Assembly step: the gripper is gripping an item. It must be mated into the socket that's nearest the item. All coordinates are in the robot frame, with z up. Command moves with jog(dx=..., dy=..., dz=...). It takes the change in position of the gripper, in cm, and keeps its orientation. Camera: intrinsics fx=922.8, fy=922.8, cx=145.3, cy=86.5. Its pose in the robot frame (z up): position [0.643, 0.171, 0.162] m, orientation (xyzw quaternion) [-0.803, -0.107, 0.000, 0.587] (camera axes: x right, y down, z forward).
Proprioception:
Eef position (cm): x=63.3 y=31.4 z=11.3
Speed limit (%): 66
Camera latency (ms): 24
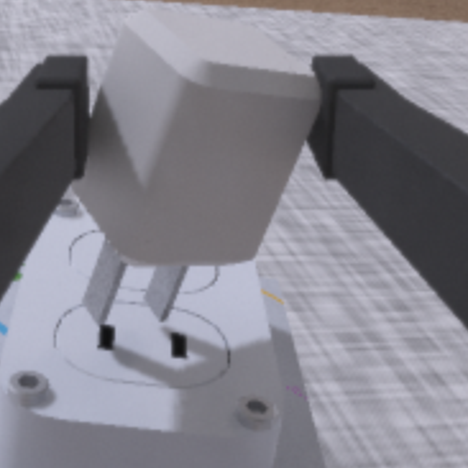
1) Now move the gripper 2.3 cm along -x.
jog(dx=-2.3, dy=0.0, dz=0.0)
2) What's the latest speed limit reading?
66%
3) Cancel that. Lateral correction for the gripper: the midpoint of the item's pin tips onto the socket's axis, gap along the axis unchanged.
jog(dx=0.4, dy=-0.1, dz=0.0)
